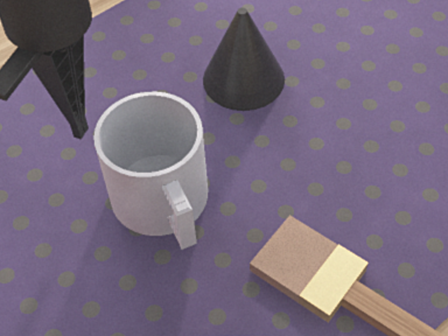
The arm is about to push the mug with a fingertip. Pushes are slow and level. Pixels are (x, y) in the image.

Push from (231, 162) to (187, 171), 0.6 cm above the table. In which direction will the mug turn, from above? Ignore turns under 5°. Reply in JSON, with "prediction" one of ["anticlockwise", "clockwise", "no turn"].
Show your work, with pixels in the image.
In the image, it goes mostly left.
The center of mass is at (157, 175). Projected to the push's height, it's at (161, 194).
The push's line passes above the center of mass.
Pushing left, above the center of mass, turns it counterclockwise.
Answer: {"prediction": "anticlockwise"}
